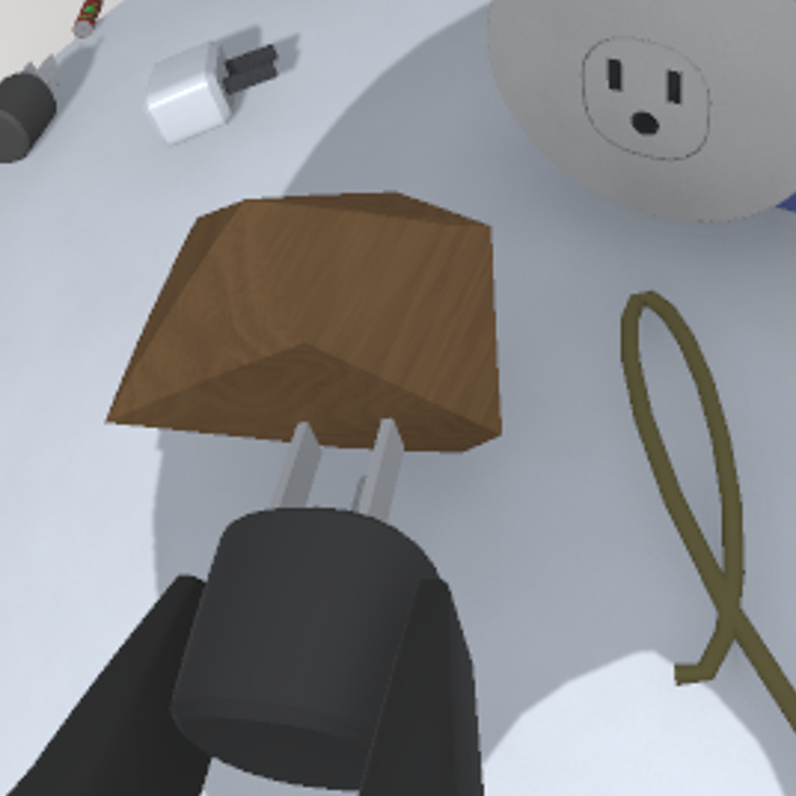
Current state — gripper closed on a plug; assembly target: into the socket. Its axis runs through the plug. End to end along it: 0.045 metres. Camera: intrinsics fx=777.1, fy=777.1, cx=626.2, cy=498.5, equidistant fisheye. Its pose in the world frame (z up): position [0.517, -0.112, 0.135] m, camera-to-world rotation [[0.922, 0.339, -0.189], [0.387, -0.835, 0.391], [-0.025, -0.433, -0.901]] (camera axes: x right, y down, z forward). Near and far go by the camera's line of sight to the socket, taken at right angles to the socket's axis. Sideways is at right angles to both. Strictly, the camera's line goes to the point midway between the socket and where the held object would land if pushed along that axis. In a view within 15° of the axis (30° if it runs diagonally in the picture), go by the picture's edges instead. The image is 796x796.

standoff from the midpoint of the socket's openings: 92.2 mm

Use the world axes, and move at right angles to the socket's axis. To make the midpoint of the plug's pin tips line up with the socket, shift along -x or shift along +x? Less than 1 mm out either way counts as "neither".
+x
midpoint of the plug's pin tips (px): (362, 457)

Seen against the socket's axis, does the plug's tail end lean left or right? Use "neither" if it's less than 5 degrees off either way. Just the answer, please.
right

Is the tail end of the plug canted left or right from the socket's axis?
right

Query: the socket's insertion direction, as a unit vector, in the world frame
[0.00, 1.00, 0.00]
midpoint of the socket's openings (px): (644, 101)
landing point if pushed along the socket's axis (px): (616, 90)

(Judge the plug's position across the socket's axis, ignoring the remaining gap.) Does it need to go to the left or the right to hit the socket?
right

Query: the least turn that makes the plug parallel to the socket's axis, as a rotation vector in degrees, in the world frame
[11, 0, -22]

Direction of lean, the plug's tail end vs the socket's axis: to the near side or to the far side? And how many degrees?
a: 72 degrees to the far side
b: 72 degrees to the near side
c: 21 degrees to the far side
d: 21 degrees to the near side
d

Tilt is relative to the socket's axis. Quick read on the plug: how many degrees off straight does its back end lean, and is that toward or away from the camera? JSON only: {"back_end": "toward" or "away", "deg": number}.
{"back_end": "toward", "deg": 21}
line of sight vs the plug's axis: 53 degrees
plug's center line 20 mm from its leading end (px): (331, 577)

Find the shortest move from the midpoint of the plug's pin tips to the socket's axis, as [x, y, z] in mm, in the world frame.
[6.2, 0.0, -1.4]
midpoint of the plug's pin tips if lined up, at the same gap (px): (400, 475)
